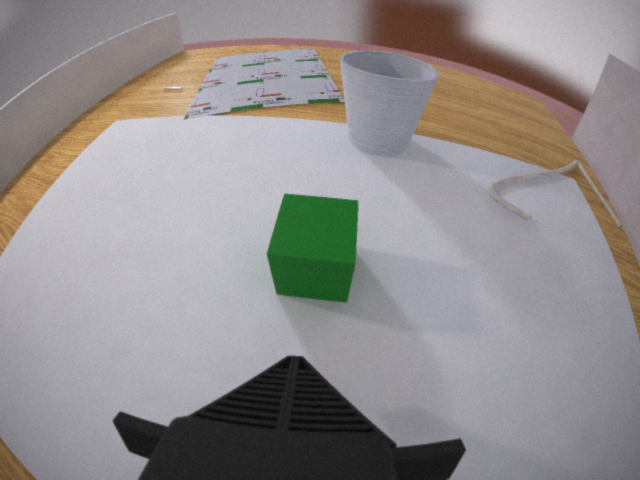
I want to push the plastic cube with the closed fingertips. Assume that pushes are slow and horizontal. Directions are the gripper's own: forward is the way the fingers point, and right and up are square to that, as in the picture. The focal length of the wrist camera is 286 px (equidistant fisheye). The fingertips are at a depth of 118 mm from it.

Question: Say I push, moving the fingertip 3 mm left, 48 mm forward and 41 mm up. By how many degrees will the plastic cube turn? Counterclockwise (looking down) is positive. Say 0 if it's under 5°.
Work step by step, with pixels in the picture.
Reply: The push goes from [295, 363] to [298, 249].
In the picture, it goes mostly up.
The center of mass is at [316, 249]. Projected to the push's height, it's at [316, 241].
The push's line passes left of the center of mass.
Pushing up, left of the center of mass, turns it clockwise.
Answer: -14
